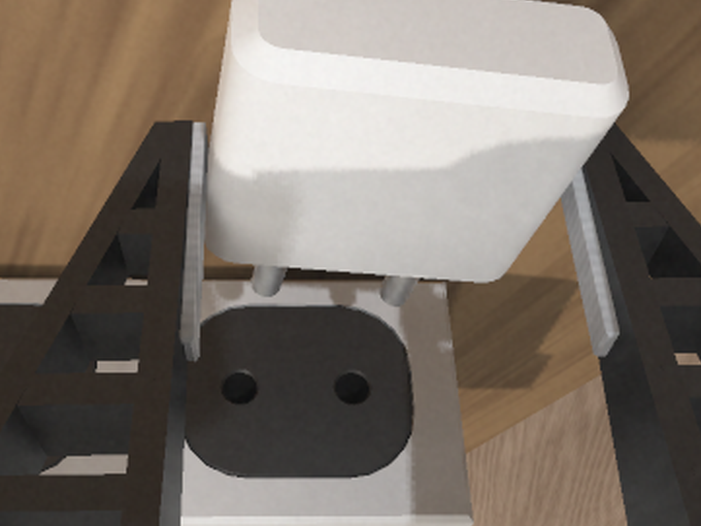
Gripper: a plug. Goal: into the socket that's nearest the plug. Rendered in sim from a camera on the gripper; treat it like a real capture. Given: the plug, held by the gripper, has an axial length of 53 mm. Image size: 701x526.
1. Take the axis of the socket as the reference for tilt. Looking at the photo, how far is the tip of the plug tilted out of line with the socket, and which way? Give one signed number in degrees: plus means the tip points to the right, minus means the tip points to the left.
-7°

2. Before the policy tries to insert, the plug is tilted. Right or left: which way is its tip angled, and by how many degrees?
Left, 7 degrees

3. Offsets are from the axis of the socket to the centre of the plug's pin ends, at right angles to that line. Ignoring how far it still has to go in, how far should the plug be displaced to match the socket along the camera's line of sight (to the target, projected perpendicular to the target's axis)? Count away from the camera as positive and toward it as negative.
-4 mm

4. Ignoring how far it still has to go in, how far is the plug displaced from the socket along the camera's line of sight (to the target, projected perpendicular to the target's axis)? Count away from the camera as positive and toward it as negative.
+4 mm

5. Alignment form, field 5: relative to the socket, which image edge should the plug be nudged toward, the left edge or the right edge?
Left edge
